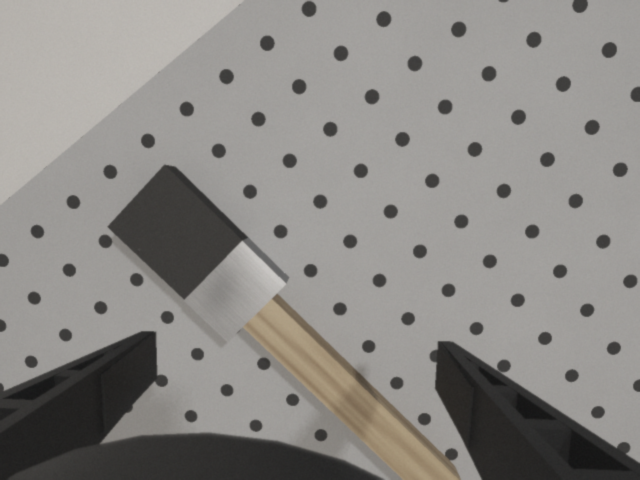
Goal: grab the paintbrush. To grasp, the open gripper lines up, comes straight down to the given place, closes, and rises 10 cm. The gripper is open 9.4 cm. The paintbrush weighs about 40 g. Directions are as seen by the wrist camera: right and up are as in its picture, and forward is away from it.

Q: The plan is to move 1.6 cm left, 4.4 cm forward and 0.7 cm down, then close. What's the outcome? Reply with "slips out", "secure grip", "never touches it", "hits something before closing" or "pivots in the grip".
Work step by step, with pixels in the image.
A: Open fingertips: (162, 340) and (370, 348)
Their height above the table: 0.7 cm
Way in: clear.
The fingers overlap it by 0.6 cm from their tips.
Width at the pads: 5.2 cm
Once gripped, the pads press on it head-on.
Weight: about 40 g
Center of mass: (276, 325), 0.9 cm horizontally from the middle of where it's gripped
The pads can hold that.
Answer: secure grip
